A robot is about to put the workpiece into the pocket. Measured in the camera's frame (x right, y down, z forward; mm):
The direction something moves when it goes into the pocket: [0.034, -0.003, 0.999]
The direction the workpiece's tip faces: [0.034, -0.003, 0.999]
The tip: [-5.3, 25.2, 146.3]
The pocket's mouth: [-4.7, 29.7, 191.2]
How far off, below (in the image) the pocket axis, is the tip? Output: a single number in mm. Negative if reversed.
-5
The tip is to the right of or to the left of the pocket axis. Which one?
Right
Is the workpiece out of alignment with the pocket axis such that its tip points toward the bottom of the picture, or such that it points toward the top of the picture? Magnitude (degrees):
0 degrees
